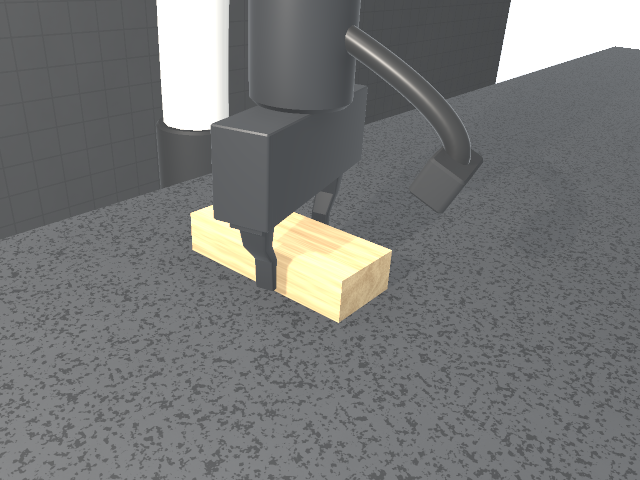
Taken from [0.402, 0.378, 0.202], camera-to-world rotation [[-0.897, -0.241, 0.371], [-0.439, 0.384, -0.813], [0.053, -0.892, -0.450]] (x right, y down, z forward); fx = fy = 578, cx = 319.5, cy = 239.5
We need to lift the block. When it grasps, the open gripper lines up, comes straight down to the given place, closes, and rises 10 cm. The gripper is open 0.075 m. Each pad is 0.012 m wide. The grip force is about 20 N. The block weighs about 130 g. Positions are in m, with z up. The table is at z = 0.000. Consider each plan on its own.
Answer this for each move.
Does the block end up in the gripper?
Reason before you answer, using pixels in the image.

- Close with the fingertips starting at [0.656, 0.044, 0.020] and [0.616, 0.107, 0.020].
Open fingertips: [202, 205] and [194, 251]
Their height above the table: 0.020 m
Way in: clear.
The fingers overlap it by 0.010 m from their tips.
They meet a corner or a slope.
That's too steep for friction to hold.
Answer: No

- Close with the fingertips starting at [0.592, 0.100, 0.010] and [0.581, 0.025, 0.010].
Open fingertips: [231, 267] and [298, 229]
Their height above the table: 0.010 m
Way in: clear.
The fingers overlap it by 0.019 m from their tips.
Width at the pads: 0.054 m
Once gripped, the pads press on it about 5° from head-on.
Weight: about 130 g
Center of mass: [286, 249], 0.017 m horizontally from the middle of where it's gripped
The pads can hold that.
Answer: Yes

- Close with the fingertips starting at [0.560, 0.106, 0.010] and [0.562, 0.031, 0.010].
Open fingertips: [268, 285] and [317, 239]
Their height above the table: 0.010 m
Way in: clear.
The fingers overlap it by 0.019 m from their tips.
Width at the pads: 0.057 m
Once gripped, the pads press on it about 15° from head-on.
Weight: about 130 g
Center of mass: [286, 249], 0.009 m horizontally from the middle of where it's gripped
The pads can hold that.
Answer: Yes

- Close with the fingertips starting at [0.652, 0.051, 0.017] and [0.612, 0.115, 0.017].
Open fingertips: [200, 213] and [192, 260]
Their height above the table: 0.017 m
Way in: clear.
The fingers overlap it by 0.013 m from their tips.
They meet a corner or a slope.
That's too steep for friction to hold.
Answer: No

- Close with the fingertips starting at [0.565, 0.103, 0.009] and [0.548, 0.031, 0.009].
Open fingertips: [262, 282] and [334, 245]
Their height above the table: 0.009 m
Way in: clear.
The fingers overlap it by 0.021 m from their tips.
Width at the pads: 0.053 m
Once gripped, the pads press on it head-on.
Weight: about 130 g
Center of mass: [286, 249], 0.013 m horizontally from the middle of where it's gripped
The pads can hold that.
Answer: Yes

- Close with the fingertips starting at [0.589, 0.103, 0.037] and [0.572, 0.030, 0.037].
Open fingertips: [231, 235] and [308, 203]
Their height above the table: 0.037 m
Way in: clear.
Between the pads: nothing. They close 0.007 m short of it.
Answer: No
